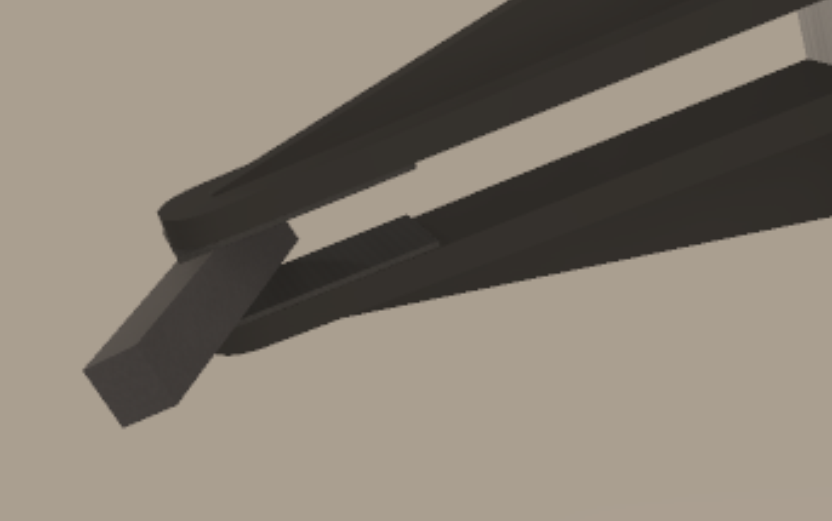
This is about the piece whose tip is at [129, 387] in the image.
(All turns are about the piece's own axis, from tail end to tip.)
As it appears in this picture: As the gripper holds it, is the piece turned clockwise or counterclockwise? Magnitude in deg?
Counterclockwise, 15°
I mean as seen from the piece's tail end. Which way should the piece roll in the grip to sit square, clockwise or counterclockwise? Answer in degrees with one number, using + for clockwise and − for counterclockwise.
-15
